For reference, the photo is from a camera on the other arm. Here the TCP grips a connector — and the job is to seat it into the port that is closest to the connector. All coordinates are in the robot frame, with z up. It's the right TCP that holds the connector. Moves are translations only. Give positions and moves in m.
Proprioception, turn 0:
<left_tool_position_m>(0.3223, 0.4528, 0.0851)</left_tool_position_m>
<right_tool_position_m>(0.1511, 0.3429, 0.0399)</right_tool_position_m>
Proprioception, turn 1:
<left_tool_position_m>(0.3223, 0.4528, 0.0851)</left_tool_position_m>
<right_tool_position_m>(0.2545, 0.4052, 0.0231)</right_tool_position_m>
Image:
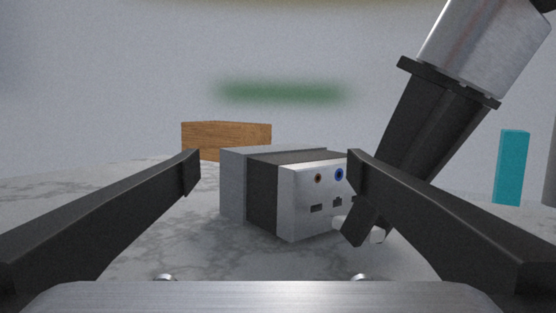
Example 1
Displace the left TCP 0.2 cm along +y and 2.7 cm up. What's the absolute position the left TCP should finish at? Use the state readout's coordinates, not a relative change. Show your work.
Now at (0.3223, 0.4528, 0.0851)
Move by (0.0000, 0.0020, 0.0270)
x: 0.3223 + 0.0000 = 0.3223
y: 0.4528 + 0.0020 = 0.4548
z: 0.0851 + 0.0270 = 0.1121
So: (0.3223, 0.4548, 0.1121)
